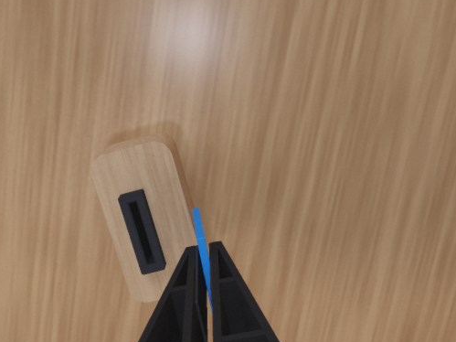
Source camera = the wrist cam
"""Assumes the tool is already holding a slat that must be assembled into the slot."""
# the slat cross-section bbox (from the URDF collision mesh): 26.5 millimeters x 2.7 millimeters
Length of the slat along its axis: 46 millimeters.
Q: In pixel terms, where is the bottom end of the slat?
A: (202, 239)
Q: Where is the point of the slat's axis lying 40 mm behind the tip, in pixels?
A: (207, 271)
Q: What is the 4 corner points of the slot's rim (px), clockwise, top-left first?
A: (128, 204), (135, 202), (155, 263), (147, 265)
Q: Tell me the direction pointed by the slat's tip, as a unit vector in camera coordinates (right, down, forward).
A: [-0.04, -0.13, 0.99]
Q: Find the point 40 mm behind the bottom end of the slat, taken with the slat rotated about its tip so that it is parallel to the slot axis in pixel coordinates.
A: (198, 281)
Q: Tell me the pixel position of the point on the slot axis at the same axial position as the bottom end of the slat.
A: (141, 236)
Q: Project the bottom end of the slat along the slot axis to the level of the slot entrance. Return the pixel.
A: (202, 237)
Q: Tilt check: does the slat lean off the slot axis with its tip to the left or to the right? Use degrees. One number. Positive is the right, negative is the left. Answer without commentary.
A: -3
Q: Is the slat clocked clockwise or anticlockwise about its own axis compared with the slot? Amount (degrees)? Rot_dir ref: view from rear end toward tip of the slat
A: clockwise, 4 degrees
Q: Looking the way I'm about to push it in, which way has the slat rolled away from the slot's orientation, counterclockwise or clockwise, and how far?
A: Clockwise, 4°.
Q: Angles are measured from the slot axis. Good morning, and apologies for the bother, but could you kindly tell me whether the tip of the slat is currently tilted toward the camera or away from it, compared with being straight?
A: Away
